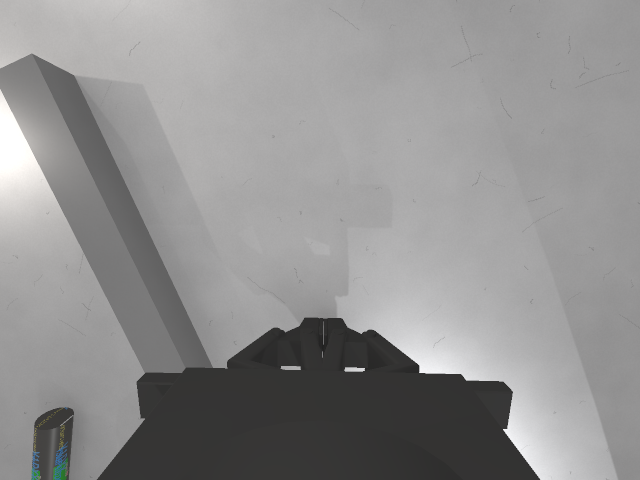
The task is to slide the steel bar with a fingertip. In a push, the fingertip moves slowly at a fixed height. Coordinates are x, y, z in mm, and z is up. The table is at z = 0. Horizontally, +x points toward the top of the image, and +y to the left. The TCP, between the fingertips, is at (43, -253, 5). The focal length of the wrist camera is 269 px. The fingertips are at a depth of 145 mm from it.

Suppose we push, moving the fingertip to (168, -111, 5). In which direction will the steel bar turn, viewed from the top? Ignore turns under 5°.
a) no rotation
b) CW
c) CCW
c
